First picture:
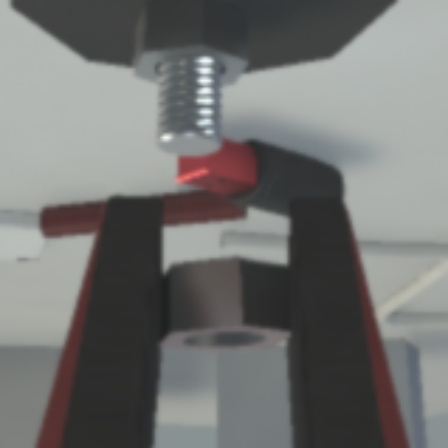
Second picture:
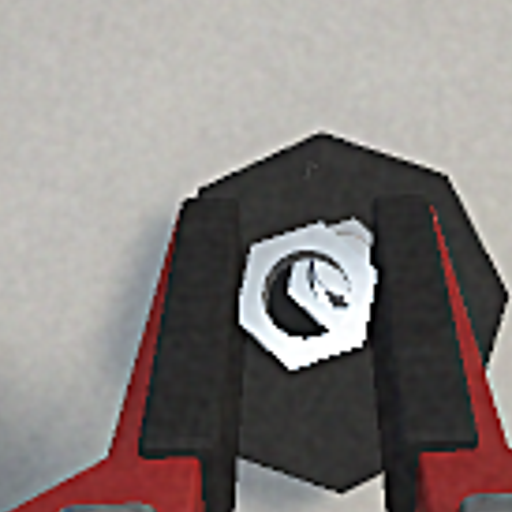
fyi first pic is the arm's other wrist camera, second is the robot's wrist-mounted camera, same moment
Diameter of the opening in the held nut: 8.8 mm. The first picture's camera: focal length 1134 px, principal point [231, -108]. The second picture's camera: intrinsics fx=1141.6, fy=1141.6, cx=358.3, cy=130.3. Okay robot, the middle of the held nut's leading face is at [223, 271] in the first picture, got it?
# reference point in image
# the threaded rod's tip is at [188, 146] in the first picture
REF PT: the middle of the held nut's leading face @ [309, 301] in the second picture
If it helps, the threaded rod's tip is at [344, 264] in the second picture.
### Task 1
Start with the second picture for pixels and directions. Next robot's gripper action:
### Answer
Tilt the held nut's tail end 2° to the right, pivoting on its leading end. Move the held nut 3.9 mm to the right and 5.9 mm toward the top of the picture. Then slide it straight on.
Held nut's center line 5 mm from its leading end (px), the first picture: [224, 321]
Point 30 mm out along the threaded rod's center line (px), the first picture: [183, 427]
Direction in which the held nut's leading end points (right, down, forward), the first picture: [-0.04, -0.86, 0.52]
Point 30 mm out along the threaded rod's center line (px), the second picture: [351, 222]
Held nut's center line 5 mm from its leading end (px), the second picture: [307, 296]
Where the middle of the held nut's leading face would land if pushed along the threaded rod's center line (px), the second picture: [310, 314]
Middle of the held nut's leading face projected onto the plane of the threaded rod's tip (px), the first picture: [223, 129]
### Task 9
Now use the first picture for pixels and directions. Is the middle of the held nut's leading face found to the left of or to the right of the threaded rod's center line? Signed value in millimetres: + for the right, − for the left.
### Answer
4.0
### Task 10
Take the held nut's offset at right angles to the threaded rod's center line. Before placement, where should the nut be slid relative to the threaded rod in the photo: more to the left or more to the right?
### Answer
It should be slid more to the left.
